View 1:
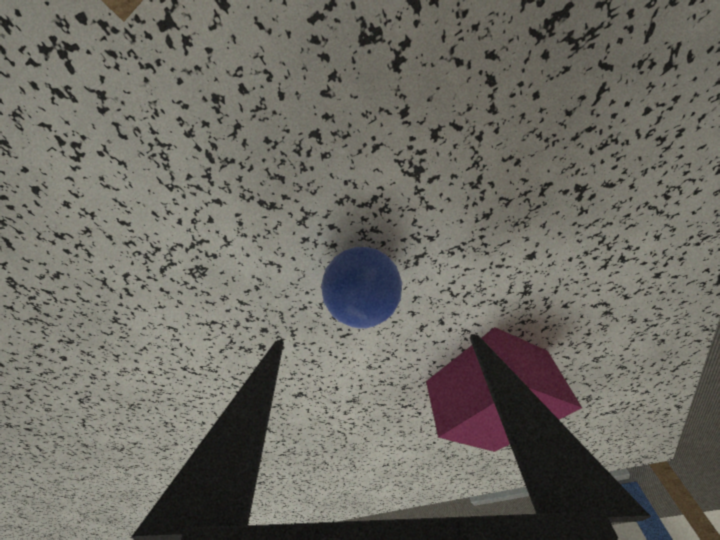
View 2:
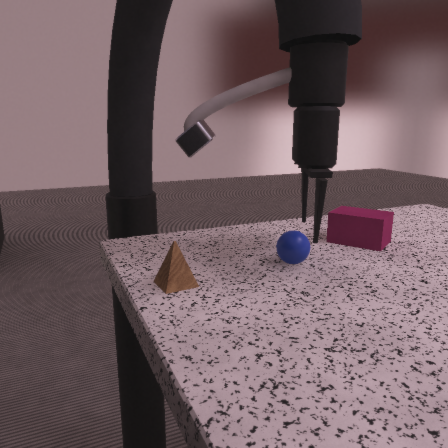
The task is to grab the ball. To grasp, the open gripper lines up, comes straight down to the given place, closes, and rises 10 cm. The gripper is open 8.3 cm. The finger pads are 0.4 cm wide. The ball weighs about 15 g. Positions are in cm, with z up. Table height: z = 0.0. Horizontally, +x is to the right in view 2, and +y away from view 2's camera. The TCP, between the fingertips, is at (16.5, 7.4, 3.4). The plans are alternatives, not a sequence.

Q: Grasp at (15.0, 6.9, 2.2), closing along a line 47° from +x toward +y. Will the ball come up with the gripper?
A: Yes

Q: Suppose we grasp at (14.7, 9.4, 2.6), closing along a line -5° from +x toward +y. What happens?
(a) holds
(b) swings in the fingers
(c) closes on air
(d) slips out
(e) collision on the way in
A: c

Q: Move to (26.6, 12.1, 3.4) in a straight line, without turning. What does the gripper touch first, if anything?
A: The plastic block

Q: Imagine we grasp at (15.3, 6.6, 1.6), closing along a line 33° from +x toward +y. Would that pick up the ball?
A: Yes.

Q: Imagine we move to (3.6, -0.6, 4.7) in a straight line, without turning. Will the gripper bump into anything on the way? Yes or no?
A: No

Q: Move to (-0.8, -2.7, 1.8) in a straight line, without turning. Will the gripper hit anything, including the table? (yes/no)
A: no
